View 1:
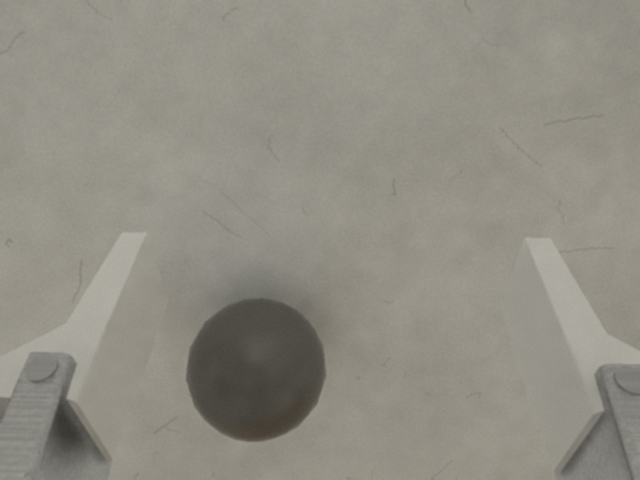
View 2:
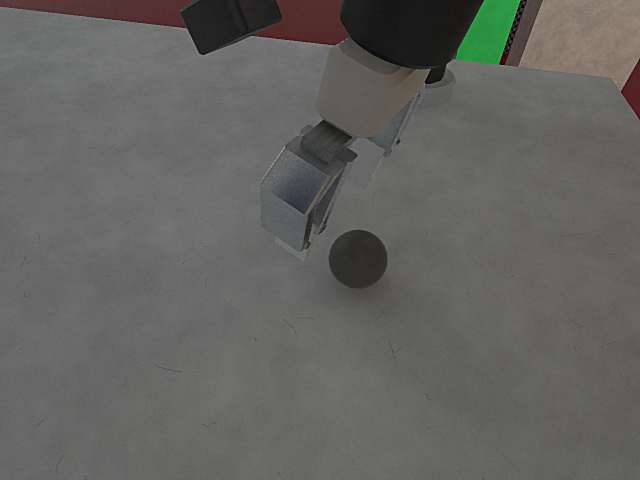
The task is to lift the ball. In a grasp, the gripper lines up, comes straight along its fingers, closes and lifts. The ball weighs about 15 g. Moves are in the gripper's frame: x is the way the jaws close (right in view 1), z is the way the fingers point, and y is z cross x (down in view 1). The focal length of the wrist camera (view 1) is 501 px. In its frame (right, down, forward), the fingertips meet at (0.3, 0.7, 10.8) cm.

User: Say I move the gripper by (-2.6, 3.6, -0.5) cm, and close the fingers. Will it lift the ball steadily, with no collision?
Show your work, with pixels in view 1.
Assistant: Open fingertips: (87, 378) and (379, 385)
Their height above the table: 2.1 cm
Way in: clear.
The fingers overlap it by 1.4 cm from their tips.
Width at the pads: 3.4 cm
Once gripped, the pads press on it about 10° from head-on.
Weight: about 15 g
Center of mass: (257, 367)
The pads can hold that.
Answer: Yes.
